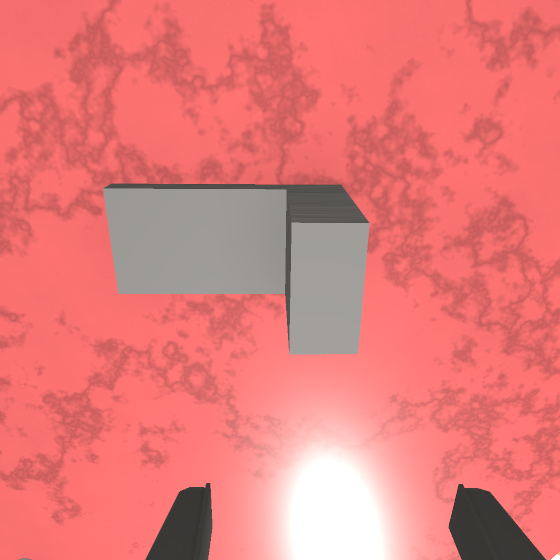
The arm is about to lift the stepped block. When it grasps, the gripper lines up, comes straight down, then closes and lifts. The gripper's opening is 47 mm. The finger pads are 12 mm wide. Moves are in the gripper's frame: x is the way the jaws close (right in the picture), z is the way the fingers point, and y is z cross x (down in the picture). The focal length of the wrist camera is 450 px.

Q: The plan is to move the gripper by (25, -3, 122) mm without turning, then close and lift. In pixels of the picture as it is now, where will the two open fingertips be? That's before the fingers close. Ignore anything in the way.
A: (301, 264) and (407, 266)

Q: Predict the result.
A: A finger hits the stepped block on the way in.
